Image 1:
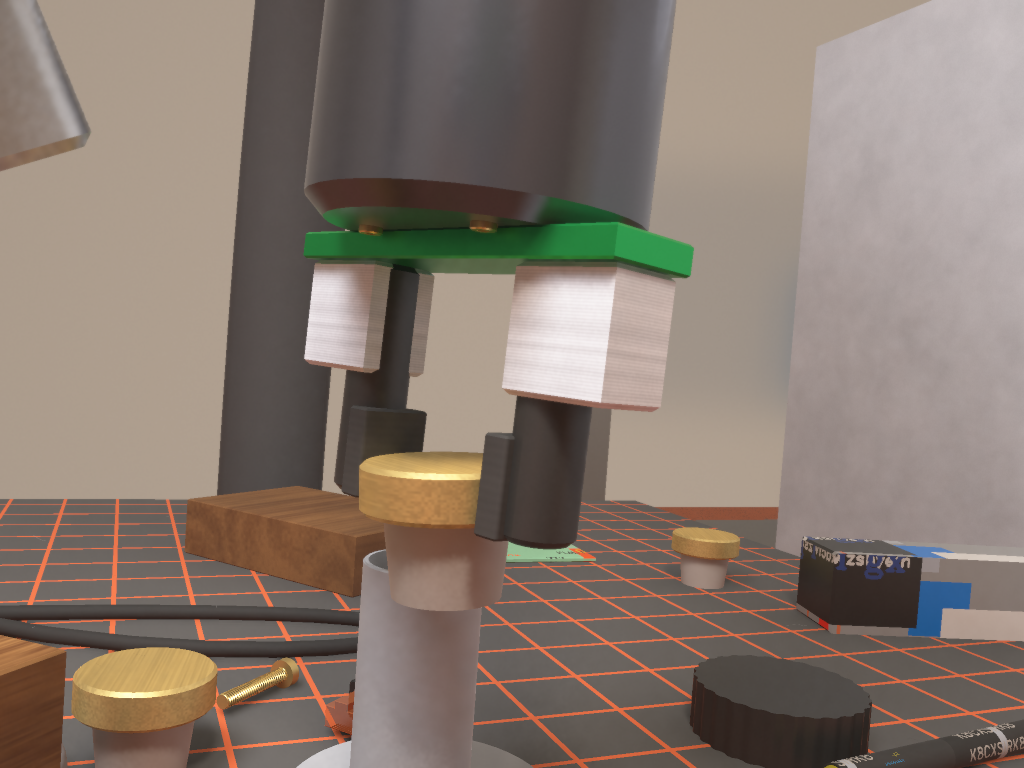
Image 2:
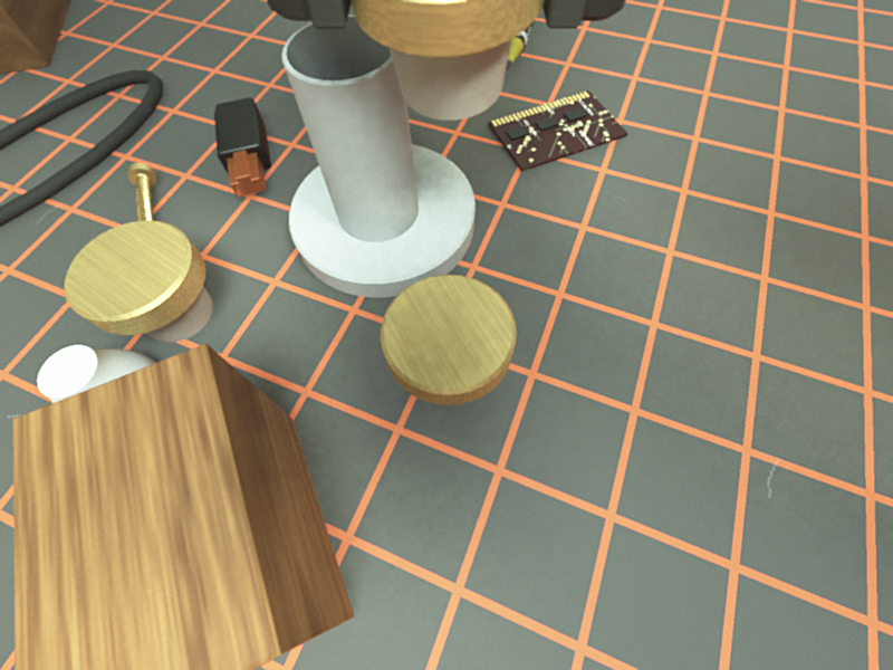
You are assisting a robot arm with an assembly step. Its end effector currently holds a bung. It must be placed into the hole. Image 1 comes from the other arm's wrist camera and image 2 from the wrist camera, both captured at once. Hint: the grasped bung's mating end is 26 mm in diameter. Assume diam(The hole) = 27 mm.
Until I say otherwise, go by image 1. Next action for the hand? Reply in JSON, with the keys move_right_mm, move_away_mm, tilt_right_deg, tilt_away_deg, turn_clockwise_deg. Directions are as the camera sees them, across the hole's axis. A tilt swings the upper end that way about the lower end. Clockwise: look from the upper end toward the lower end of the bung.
{"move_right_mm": -5.4, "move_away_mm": 32.0, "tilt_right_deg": 3, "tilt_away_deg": 1, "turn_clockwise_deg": 0}
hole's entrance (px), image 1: [424, 561]
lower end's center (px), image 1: [446, 594]
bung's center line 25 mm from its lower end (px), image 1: [448, 475]
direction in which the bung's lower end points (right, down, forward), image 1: [-0.02, 1.00, 0.05]
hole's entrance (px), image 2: [340, 46]
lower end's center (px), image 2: [451, 84]
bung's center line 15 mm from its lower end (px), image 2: [448, 13]
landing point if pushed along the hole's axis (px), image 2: [451, 87]
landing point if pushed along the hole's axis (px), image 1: [446, 598]
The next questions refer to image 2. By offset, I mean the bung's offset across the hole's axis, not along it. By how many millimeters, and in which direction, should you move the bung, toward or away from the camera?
20.7 mm away from the camera
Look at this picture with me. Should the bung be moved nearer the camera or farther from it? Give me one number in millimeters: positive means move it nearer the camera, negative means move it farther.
-20.7 mm
